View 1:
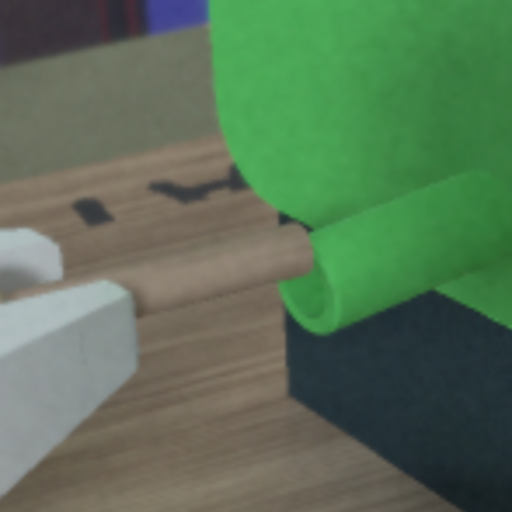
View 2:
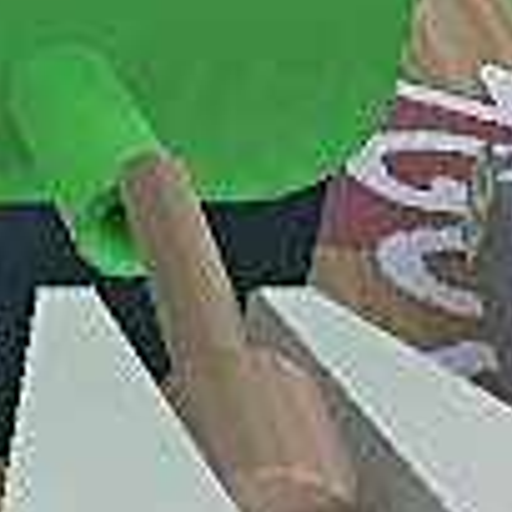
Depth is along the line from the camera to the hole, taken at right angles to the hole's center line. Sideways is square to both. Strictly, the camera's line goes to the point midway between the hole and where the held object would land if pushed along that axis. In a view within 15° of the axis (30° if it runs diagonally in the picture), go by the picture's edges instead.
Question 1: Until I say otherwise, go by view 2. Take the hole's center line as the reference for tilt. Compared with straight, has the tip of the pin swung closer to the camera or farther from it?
farther
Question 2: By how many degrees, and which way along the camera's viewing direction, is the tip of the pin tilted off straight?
7° away from the camera
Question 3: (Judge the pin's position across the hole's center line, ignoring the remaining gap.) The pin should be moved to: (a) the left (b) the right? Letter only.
a
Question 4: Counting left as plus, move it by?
2.7 mm
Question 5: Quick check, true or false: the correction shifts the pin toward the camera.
False
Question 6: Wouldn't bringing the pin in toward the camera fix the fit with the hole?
No
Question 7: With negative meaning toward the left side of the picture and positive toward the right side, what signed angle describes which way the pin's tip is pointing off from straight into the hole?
+6°
